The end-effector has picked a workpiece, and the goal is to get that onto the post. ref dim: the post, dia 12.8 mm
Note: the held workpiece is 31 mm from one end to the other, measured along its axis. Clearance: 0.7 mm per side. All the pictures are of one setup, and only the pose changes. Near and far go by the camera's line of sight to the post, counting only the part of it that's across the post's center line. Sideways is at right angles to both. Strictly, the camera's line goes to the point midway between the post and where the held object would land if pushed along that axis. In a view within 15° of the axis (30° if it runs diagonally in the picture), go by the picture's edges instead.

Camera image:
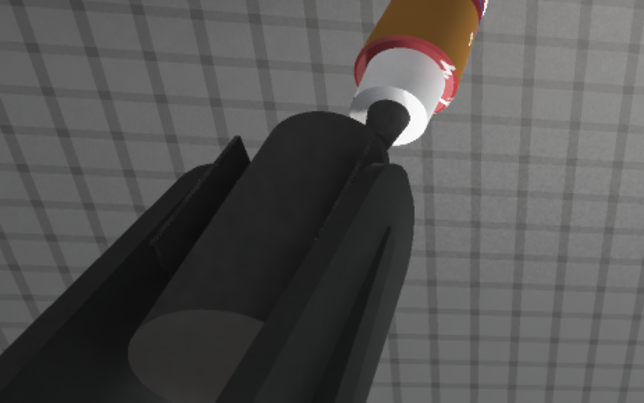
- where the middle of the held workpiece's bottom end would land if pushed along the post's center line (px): [335, 145]

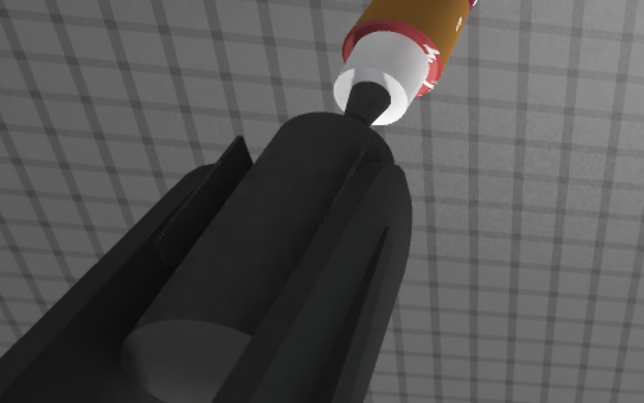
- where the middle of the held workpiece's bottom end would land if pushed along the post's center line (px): [355, 123]

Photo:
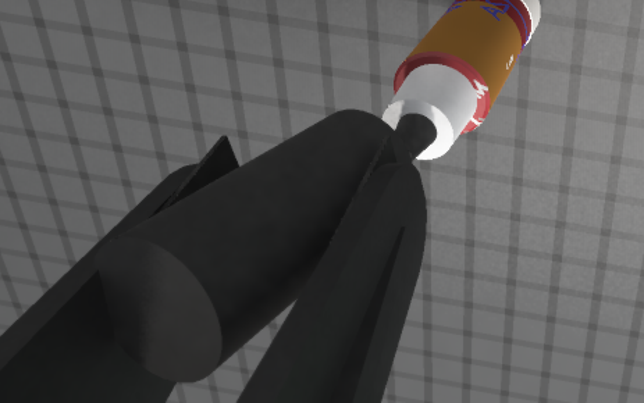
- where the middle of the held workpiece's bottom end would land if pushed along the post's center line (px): [378, 144]

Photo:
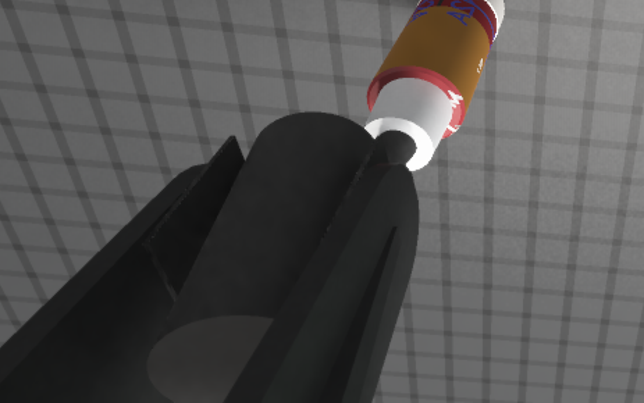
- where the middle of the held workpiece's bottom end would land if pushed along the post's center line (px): [331, 135]
